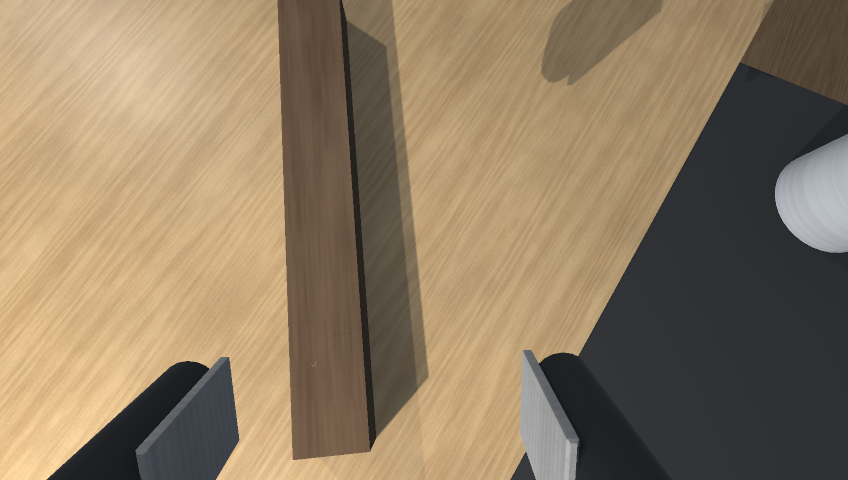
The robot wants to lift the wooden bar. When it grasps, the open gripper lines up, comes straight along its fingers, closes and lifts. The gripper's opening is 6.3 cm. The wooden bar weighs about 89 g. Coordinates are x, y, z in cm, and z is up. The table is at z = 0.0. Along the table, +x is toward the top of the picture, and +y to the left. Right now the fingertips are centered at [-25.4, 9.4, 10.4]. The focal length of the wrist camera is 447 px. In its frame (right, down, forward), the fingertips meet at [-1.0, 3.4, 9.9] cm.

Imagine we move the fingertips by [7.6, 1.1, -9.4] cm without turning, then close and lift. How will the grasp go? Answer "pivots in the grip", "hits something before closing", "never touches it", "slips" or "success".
hits something before closing

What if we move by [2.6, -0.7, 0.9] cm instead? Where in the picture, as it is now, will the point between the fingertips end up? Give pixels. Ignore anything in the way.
[407, 274]

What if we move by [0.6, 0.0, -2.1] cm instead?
[386, 361]

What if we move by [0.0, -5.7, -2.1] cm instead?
[598, 385]

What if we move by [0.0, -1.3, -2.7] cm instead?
[432, 383]

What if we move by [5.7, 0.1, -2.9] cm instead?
[386, 192]

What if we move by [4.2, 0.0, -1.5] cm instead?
[386, 225]

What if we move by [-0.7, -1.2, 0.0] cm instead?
[432, 430]

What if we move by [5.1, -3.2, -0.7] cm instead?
[507, 185]
